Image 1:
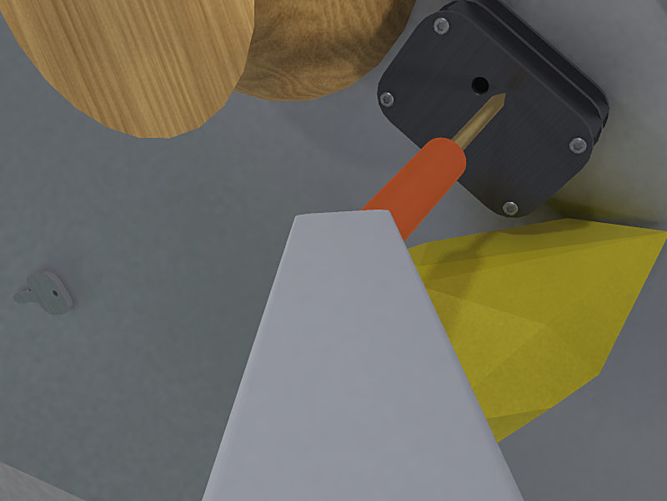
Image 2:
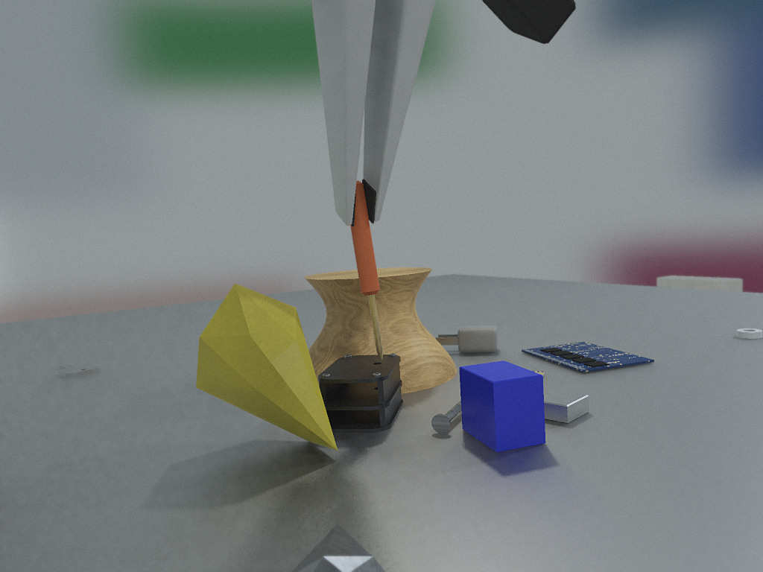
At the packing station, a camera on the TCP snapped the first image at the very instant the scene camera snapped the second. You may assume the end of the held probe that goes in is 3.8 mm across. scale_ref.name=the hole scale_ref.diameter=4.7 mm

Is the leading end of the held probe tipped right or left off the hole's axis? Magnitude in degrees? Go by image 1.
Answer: right, 4°
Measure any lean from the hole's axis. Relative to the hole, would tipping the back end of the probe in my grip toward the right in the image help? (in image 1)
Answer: Yes
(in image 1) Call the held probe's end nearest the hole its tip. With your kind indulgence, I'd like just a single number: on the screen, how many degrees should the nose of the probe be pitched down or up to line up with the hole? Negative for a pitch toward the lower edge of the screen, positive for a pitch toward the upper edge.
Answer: -4°
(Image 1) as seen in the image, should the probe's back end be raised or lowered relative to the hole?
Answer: it should be raised.
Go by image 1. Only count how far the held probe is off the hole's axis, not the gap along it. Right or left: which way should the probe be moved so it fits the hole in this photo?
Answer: left
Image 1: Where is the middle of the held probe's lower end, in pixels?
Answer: [504, 93]
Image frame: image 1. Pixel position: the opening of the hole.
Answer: [479, 86]
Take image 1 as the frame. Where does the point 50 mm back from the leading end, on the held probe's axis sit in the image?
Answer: [424, 180]
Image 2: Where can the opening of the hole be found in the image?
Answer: [377, 363]
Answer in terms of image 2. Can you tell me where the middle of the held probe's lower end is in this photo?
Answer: [381, 361]
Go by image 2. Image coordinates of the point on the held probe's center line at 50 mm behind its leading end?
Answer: [367, 272]
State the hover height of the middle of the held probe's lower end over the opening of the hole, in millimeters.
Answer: 3 mm
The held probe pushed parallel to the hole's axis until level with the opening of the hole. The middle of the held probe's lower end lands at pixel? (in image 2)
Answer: [381, 365]
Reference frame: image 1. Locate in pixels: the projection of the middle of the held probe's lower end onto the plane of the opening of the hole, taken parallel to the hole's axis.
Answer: [507, 90]
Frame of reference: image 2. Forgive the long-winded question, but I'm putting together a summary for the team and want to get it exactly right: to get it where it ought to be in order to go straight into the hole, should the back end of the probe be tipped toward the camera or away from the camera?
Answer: Toward
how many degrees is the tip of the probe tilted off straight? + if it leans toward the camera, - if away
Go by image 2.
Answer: +2°
